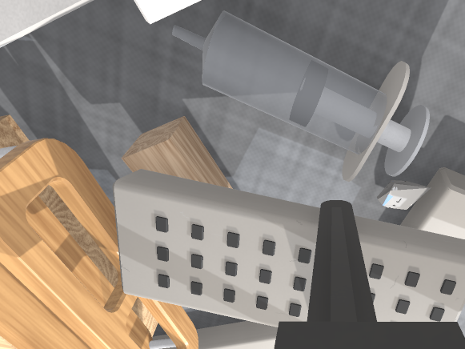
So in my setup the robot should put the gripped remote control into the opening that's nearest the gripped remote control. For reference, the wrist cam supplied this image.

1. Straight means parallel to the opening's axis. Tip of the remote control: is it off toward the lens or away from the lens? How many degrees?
Toward the lens, 3°
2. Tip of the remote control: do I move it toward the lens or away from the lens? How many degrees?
Away from the lens, 3°
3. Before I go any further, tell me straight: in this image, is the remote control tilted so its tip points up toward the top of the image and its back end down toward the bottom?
Yes
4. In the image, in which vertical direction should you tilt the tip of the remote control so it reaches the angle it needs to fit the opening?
Down
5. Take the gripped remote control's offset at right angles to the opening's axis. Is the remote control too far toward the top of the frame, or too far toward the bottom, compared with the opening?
Too far toward the top
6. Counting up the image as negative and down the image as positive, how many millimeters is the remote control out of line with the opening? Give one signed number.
-4 mm
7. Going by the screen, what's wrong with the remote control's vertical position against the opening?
It's high
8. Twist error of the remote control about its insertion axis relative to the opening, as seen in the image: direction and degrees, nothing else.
clockwise 15°
